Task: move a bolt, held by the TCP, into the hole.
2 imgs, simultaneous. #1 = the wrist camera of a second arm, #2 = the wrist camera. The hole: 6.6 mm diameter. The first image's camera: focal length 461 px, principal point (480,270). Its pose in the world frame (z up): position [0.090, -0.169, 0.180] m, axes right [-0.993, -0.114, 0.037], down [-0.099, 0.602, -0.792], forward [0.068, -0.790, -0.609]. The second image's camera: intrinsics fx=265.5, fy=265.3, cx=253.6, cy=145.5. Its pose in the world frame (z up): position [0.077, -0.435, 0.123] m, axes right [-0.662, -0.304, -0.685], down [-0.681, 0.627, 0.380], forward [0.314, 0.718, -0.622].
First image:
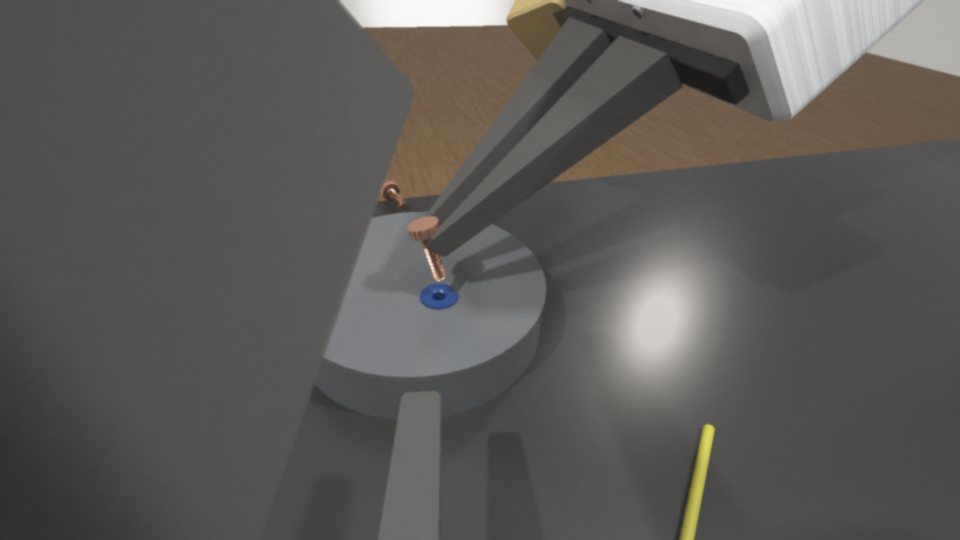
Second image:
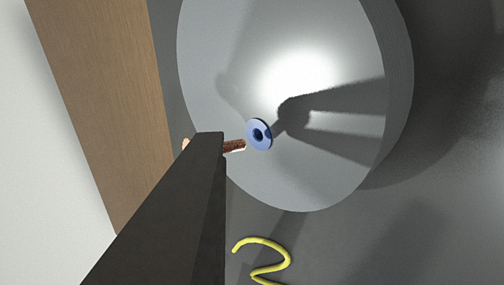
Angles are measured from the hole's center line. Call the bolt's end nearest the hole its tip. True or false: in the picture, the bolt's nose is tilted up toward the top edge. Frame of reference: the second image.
False
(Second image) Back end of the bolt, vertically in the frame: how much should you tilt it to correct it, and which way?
15°, down
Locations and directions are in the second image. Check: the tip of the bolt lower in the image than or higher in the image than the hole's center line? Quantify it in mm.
lower, 0.7 mm
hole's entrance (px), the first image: (438,295)
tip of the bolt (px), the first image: (439,277)
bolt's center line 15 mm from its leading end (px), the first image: (431,250)
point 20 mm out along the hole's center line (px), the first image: (438,262)
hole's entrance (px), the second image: (257,135)
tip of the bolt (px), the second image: (243,144)
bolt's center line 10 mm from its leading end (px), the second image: (225,147)
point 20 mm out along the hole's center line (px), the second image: (229,149)
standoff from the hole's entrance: 11.3 mm
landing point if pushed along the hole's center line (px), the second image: (258,136)
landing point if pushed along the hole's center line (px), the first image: (440,295)
